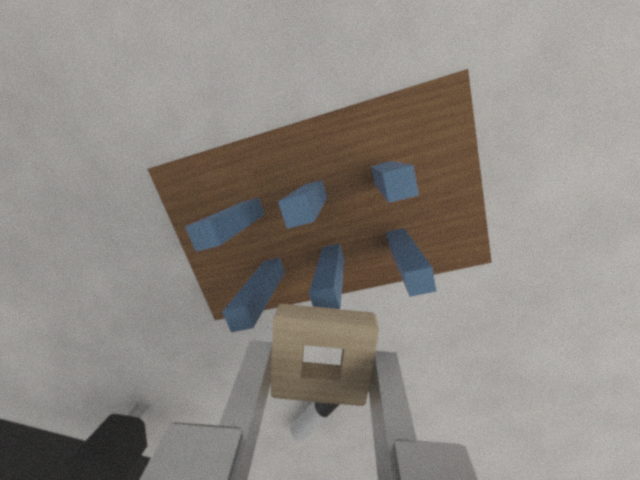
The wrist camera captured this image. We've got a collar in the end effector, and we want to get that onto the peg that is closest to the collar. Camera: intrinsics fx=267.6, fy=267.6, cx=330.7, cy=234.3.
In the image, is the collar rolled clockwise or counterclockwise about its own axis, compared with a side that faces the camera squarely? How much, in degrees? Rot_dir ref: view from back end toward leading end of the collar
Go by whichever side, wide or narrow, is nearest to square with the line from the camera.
clockwise, 2°
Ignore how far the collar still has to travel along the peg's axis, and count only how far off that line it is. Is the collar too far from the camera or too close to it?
Too far from the camera, by 10.6 mm.
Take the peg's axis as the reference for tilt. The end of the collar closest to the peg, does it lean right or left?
It leans left.
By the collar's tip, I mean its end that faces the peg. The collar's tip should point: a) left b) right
b
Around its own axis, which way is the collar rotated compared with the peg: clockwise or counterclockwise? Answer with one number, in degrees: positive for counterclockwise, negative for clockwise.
-21
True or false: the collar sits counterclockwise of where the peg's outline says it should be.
False.
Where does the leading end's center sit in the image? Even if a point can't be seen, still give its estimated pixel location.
[323, 348]
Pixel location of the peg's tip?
[324, 302]
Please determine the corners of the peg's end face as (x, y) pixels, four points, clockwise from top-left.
[308, 293], [333, 288], [340, 310], [315, 315]
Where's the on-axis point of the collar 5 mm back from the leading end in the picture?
[322, 357]
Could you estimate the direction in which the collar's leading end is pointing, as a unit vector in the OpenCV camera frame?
[0.02, -0.30, 0.95]
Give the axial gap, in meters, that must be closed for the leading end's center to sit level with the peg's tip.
0.0150 m
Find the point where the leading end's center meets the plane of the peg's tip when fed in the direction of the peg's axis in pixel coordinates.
[326, 324]
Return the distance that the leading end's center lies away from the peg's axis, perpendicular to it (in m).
0.0108 m
